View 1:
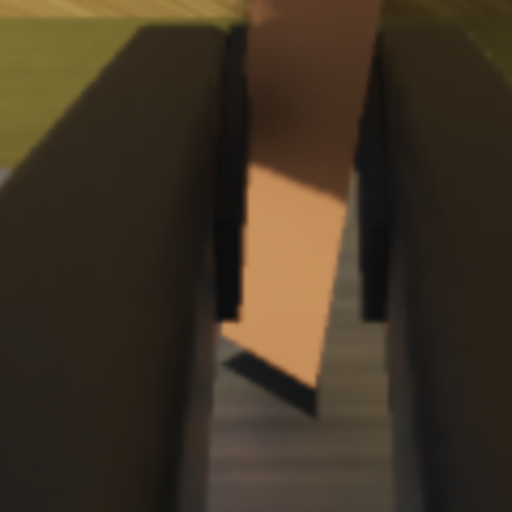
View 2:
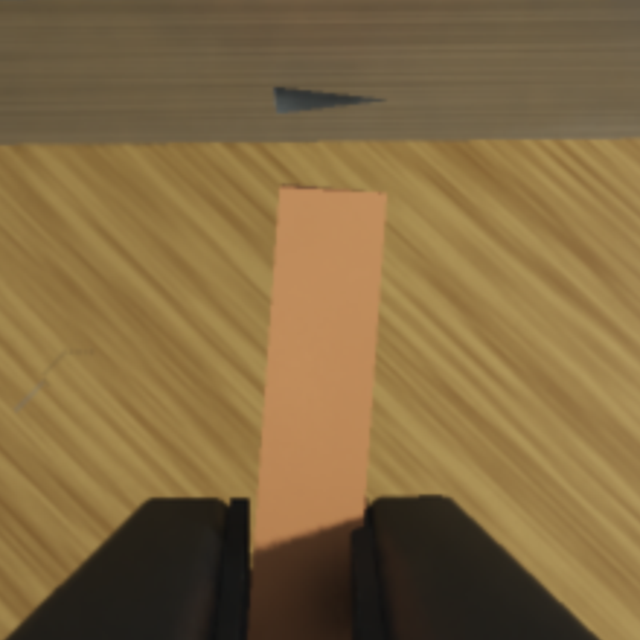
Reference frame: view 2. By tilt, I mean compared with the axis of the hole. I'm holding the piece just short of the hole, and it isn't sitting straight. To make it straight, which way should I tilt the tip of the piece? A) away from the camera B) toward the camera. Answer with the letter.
A
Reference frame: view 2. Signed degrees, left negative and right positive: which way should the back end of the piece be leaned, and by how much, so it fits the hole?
+5°
